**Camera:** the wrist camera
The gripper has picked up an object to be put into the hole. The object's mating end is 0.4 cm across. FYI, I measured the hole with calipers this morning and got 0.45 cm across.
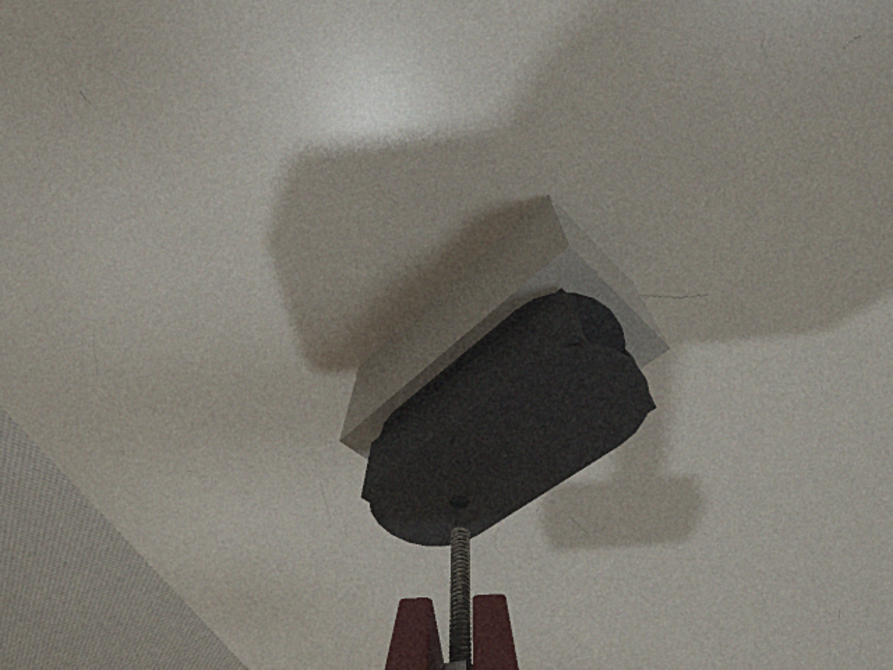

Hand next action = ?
It's lined up and straight, so guide it straight in.
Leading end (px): (460,532)
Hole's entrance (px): (459,501)
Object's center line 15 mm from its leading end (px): (460,600)
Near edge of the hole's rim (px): (459,494)
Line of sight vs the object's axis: 52.7°
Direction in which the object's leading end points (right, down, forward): [0.02, -0.54, 0.84]
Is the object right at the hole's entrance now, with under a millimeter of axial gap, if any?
No
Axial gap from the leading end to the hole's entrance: 8.0 mm
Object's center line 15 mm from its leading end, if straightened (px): (460,600)
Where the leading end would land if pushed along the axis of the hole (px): (460,501)
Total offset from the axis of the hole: 0.2 mm
